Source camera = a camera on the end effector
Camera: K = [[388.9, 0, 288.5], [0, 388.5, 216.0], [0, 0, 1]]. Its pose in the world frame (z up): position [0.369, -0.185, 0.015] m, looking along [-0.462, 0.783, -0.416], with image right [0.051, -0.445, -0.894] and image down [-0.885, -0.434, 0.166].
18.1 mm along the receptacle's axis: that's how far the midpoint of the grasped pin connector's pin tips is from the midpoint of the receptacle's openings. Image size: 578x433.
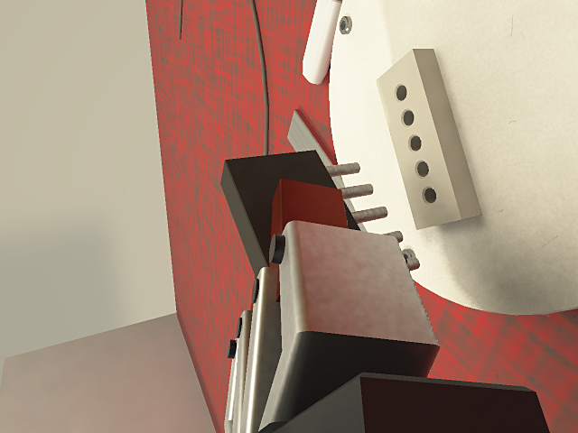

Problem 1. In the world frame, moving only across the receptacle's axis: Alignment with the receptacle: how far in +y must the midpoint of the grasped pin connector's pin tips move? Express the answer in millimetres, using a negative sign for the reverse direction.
12

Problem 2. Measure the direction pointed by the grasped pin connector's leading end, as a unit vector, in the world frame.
[0.00, 0.00, -1.00]

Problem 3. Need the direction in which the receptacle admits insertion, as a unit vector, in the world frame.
[0.00, 0.00, -1.00]

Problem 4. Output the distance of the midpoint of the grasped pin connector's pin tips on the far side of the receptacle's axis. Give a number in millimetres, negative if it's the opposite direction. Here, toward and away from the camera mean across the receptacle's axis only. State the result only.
-4

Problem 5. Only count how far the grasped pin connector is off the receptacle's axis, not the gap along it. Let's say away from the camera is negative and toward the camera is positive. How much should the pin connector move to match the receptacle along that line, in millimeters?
-4 mm

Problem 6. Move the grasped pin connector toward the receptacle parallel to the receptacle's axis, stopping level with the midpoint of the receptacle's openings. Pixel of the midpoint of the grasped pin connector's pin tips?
(433, 201)

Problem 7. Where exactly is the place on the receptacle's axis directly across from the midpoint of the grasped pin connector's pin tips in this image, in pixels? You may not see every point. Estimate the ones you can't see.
(364, 149)

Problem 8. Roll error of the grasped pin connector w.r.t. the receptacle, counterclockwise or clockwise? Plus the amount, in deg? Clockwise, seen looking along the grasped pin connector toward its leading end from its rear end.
Counterclockwise, 24.5°

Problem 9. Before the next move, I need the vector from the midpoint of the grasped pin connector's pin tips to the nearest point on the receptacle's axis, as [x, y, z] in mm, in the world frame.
[13.7, 11.9, 0.0]

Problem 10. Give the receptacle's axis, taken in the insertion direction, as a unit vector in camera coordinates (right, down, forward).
[0.89, -0.17, 0.42]

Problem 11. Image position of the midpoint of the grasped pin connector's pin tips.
(383, 212)

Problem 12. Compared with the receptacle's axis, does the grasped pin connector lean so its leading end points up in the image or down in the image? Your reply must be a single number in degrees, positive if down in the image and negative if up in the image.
0.0

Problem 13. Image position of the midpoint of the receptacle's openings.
(414, 143)

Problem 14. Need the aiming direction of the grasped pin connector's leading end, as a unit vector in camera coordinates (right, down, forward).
[0.89, -0.17, 0.42]
